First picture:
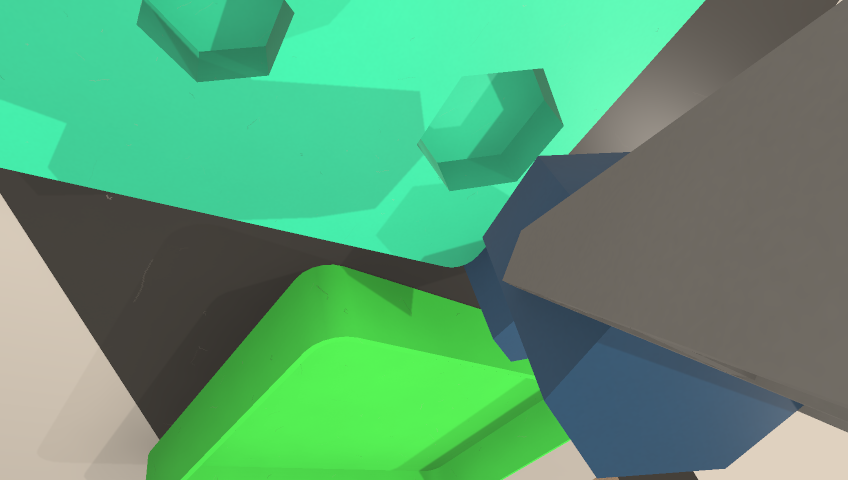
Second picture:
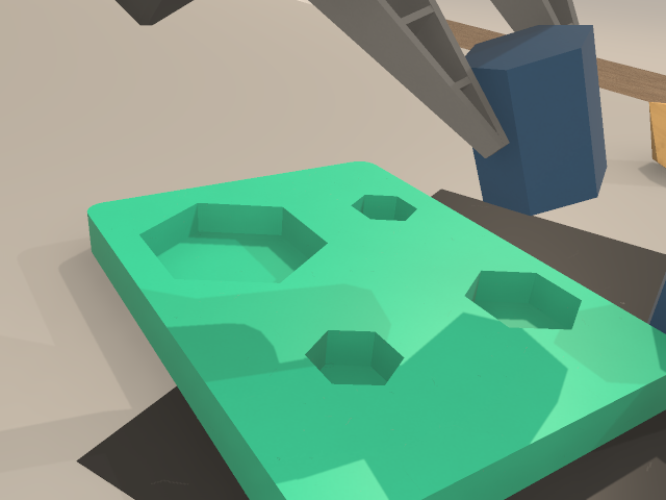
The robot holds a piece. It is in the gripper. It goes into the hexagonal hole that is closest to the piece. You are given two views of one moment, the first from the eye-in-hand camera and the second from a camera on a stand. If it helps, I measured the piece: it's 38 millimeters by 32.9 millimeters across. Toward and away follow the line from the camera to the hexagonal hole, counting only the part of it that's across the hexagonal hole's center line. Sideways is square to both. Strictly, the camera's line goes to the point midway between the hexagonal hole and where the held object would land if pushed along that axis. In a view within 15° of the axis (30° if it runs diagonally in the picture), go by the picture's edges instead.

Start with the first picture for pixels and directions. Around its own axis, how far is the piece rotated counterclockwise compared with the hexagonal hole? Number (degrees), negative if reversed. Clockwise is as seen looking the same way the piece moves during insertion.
0
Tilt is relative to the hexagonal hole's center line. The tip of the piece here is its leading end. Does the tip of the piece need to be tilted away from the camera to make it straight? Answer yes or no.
no
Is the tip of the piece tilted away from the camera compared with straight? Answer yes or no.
yes
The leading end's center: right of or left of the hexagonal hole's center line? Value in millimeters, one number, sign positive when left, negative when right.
-4.6
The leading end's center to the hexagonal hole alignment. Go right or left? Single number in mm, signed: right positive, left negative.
-4.6
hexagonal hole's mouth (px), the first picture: [492, 134]
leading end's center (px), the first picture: [576, 232]
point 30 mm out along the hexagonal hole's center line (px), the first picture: [540, 217]
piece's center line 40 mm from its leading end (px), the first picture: [680, 376]
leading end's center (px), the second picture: [544, 184]
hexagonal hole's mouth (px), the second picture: [523, 298]
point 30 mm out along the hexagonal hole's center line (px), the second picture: [544, 214]
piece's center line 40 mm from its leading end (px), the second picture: [525, 55]
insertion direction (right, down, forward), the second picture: [-0.08, 0.88, 0.47]
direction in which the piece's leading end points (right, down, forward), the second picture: [0.28, 0.84, 0.47]
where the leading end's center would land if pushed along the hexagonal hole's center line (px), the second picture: [518, 290]
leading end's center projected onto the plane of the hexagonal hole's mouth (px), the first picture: [508, 124]
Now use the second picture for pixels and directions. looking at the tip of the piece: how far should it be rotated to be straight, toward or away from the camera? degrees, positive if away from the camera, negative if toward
-8°
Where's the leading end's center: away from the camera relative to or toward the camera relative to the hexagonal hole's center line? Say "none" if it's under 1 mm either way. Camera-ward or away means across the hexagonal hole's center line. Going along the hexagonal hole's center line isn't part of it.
away
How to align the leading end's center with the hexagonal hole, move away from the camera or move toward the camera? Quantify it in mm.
toward, 4.1 mm
